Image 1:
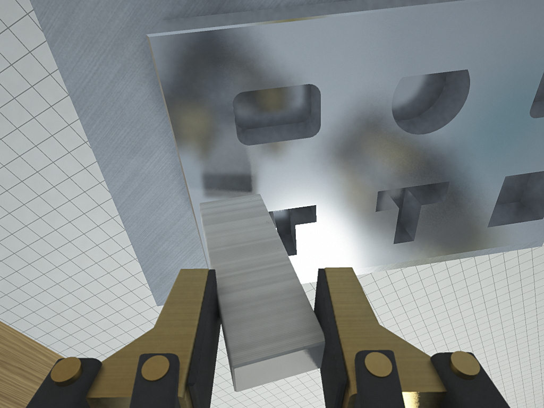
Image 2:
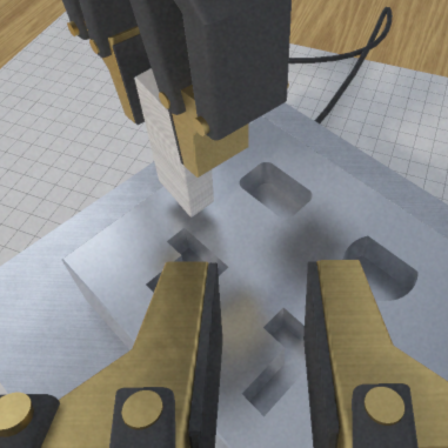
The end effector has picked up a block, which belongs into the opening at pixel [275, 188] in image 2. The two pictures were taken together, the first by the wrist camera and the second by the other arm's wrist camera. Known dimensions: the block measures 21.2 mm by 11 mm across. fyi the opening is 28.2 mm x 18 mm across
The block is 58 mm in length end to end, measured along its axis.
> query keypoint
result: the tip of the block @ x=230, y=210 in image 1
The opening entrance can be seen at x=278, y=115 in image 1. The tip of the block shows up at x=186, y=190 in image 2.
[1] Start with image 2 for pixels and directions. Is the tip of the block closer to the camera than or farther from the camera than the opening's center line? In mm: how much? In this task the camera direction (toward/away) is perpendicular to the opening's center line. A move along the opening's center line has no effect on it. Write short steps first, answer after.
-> Image 2: tip at x=186, y=190, opening at x=275, y=188
Image 1: tip at x=230, y=210, opening at x=278, y=115
Let g be the gap along the axis, d the offset away from image 2's camera, and s the offset to the right in image 2
s ≈ -34.9 mm
In image 2 it looks -0.7 mm out along the axis: 0.62 g + 0.78 d + 0.11 s = -0.7
In image 1 it looks 22.8 mm out along the axis: 0.37 g - 0.78 d - 0.51 s = 22.8
Solving: g = 8.2 mm, d = -2.5 mm
Final answer: closer, 2.5 mm
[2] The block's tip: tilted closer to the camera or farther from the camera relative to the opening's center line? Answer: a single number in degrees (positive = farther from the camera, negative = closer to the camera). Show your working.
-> If it were straight, the block would be seen about 39° from end-on
It's seen about 30° from end-on
Its rear end leans 39 - 30 = 9° closer to the camera, so its tip points farther from the camera
Final answer: 9
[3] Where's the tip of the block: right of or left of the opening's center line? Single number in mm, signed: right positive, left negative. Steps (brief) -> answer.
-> Tip at x=186, y=190, opening at x=275, y=188
Gap along the axis ≈ 8.0 mm
Pushed straight in, it lands at x=188, y=203
Its miss has a component of 87.6 px left
Scale that way ≈ 2.51 px/mm
Offset = 87.6 / 2.51 = 34.9 mm
Final answer: -34.9
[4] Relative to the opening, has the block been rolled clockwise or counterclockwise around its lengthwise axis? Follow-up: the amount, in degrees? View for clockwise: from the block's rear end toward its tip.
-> clockwise, 5°
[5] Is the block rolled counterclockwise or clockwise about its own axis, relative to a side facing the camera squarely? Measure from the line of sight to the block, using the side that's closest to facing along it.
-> counterclockwise
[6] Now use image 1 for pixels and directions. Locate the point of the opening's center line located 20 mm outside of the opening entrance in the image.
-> x=288, y=141
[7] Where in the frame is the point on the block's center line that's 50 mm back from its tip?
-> x=270, y=334
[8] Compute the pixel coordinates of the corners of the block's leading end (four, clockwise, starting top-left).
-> x=199, y=203, x=259, y=194, x=259, y=216, x=203, y=226
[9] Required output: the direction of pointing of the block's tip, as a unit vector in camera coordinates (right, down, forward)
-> [-0.28, -0.58, 0.77]
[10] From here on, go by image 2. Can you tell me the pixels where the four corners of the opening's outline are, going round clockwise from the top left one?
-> x=235, y=182, x=265, y=158, x=316, y=195, x=286, y=222
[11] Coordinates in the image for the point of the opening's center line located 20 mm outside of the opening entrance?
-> x=275, y=155
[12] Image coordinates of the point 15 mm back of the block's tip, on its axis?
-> x=183, y=170
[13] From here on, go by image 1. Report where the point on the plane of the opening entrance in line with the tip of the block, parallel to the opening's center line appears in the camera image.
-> x=230, y=197
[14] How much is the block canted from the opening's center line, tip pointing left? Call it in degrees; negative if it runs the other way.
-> 8
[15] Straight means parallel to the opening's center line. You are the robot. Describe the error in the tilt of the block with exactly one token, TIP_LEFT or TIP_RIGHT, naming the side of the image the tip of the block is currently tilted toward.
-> TIP_LEFT
